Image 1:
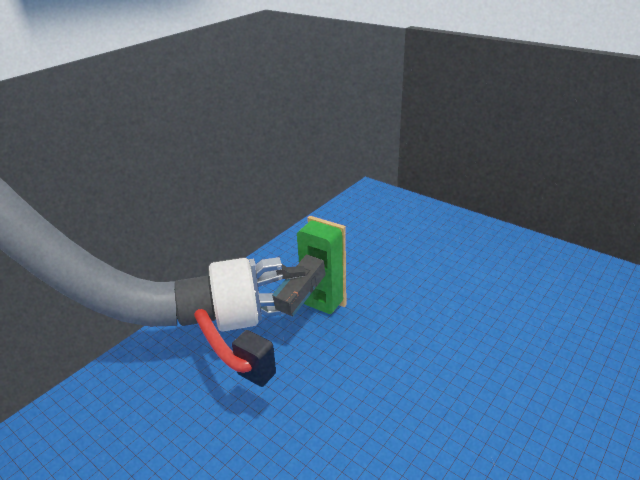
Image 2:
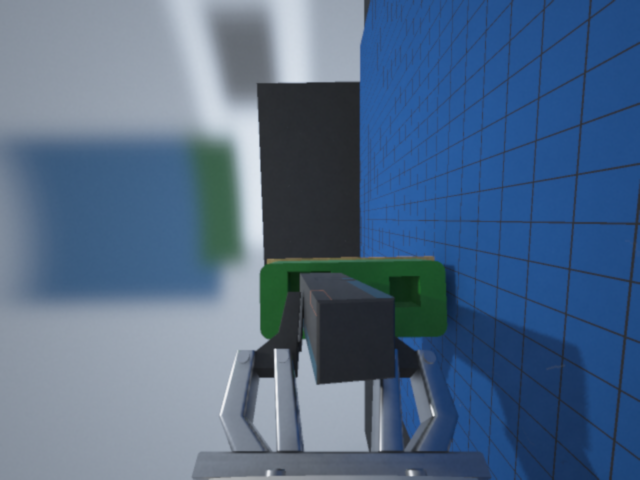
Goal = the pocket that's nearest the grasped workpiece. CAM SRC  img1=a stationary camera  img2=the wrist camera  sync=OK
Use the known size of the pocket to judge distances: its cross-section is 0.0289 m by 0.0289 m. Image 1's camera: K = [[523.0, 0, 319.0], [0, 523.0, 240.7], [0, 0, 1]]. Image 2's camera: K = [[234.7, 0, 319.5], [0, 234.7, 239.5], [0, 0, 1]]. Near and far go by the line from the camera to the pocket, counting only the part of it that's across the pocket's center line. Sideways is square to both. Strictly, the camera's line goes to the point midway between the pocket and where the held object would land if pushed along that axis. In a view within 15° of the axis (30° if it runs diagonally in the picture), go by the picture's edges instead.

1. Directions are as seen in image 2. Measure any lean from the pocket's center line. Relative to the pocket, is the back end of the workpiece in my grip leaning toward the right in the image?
Yes

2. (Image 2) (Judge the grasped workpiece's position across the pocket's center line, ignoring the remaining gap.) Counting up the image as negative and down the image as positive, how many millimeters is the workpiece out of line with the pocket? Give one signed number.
-1.0 mm

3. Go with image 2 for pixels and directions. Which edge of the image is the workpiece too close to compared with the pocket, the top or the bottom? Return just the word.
top

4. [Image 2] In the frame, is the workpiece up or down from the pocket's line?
It's up from the line in the frame.

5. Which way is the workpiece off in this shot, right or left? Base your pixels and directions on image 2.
It's off to the right.

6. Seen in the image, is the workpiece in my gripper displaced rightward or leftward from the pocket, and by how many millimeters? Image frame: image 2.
Rightward, 7.0 mm
